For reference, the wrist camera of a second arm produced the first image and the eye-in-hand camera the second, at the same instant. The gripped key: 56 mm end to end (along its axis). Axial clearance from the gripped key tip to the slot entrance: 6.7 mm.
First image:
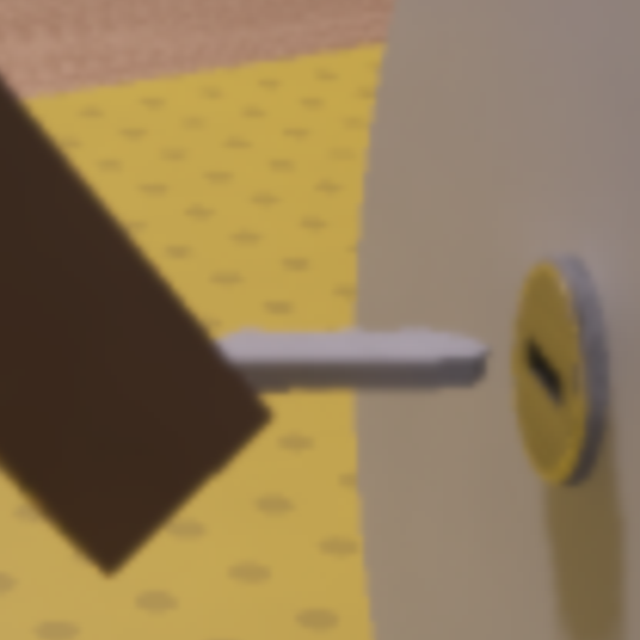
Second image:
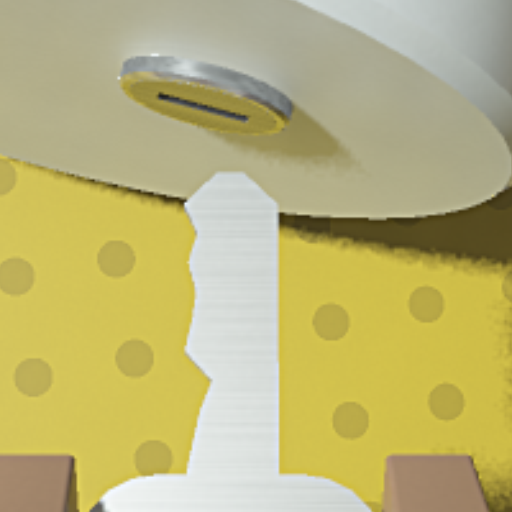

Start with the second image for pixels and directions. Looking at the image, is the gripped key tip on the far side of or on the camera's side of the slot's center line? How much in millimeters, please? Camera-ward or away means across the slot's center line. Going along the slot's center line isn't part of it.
Camera's side, 2.8 mm
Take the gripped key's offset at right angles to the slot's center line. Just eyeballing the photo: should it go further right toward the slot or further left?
It should go further left.
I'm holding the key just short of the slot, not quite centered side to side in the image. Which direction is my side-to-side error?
Rightward.
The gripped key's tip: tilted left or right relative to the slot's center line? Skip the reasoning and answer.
Left
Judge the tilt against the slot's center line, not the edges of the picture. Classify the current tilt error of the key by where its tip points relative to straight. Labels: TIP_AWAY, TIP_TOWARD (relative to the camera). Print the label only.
TIP_AWAY
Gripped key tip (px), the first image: (477, 357)
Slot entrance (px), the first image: (544, 371)
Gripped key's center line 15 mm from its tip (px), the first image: (291, 359)
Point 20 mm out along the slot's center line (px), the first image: (283, 381)
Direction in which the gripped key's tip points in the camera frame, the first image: [0.88, -0.08, 0.47]
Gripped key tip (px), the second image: (230, 176)
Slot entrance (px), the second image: (203, 107)
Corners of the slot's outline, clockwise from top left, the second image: (159, 92), (249, 116), (246, 122), (157, 98)
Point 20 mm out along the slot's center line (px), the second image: (153, 304)
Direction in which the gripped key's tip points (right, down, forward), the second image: [0.00, -0.97, 0.23]
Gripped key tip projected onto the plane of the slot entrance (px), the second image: (246, 110)
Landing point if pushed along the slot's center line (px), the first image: (565, 354)
